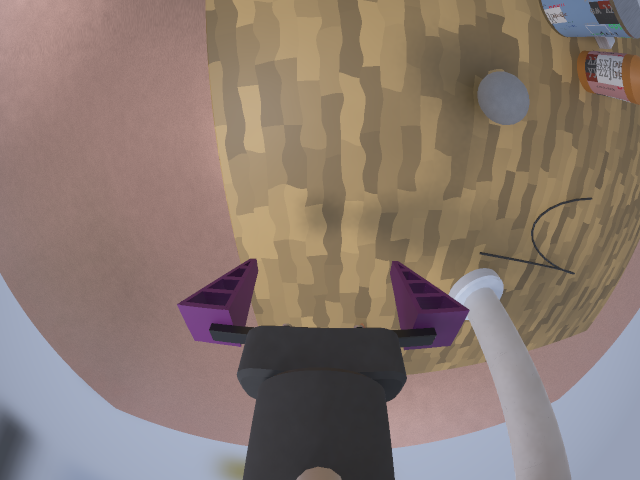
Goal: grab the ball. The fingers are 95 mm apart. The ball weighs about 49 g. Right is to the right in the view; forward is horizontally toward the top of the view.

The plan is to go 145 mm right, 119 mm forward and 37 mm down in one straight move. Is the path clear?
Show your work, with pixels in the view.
Path of the gripper's tip: (324, 266) to (511, 111)
Height above the table: 111 mm to 74 mm
Nothing is in the way.
Answer: Yes.
